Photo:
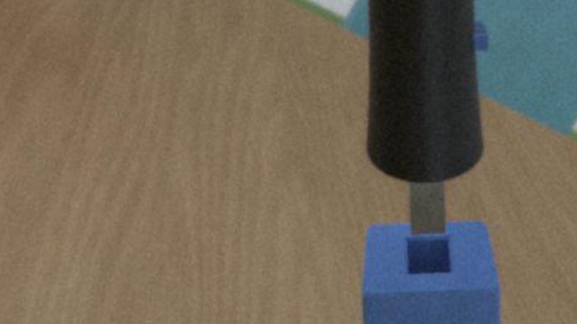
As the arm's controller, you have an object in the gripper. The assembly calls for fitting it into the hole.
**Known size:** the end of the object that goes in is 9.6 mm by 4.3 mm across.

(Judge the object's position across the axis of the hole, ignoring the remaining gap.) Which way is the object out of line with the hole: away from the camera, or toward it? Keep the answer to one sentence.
It is out of line toward the camera.

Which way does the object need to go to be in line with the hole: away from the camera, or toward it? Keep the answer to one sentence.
It needs to go away from the camera.

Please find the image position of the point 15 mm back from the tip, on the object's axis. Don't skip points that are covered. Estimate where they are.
(424, 106)

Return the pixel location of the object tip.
(427, 219)

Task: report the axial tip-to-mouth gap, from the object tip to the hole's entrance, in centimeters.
0.67

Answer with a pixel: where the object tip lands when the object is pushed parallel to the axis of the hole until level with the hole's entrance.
(428, 268)

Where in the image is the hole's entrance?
(429, 254)

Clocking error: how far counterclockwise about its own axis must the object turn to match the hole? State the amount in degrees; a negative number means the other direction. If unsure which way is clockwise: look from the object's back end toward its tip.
0

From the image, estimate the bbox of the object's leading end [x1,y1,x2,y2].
[410, 204, 444, 234]

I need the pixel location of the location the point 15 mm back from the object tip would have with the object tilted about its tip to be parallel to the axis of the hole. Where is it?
(424, 105)

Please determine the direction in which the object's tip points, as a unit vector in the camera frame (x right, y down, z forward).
[0.02, 0.97, 0.23]
